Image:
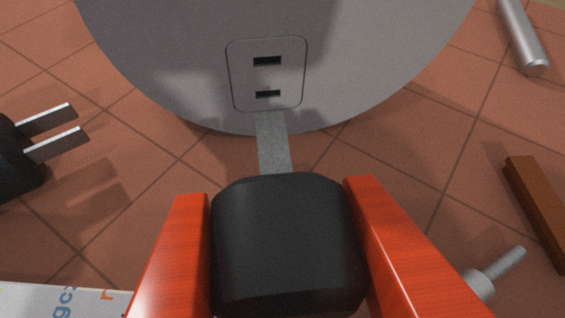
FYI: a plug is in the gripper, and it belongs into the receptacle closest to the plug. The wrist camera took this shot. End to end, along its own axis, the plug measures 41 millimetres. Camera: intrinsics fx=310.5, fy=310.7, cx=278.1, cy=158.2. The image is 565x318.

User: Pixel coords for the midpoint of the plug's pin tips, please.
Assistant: [269, 130]
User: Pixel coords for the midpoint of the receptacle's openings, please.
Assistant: [267, 78]
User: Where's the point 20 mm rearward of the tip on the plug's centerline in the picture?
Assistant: [278, 208]
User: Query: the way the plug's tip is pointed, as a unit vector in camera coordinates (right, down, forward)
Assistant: [-0.11, -0.83, 0.54]
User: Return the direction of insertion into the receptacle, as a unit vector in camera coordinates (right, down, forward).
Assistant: [-0.13, -0.82, 0.56]
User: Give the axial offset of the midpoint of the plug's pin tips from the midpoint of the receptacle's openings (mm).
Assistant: 26
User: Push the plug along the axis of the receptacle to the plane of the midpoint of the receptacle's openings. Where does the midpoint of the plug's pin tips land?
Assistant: [258, 61]
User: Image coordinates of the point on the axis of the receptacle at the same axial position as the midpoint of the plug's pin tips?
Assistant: [278, 146]
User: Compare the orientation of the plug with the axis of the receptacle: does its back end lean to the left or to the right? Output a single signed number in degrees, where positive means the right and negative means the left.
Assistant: -1
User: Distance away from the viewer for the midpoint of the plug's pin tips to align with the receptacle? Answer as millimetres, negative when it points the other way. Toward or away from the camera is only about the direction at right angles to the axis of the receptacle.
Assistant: 7
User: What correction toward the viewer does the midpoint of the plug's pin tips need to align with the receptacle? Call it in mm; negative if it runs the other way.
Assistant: -7
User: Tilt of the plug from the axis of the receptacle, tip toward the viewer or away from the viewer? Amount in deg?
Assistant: 1° toward
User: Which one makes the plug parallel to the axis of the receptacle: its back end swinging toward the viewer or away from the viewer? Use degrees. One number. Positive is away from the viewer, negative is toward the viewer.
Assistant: -1
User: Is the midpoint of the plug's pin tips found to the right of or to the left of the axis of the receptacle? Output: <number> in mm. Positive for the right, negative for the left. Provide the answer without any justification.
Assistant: -2
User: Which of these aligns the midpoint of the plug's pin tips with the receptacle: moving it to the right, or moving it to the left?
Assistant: Right
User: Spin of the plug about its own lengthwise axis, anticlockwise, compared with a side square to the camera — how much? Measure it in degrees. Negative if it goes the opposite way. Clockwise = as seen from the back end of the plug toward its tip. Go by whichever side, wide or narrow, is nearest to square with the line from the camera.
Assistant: -4
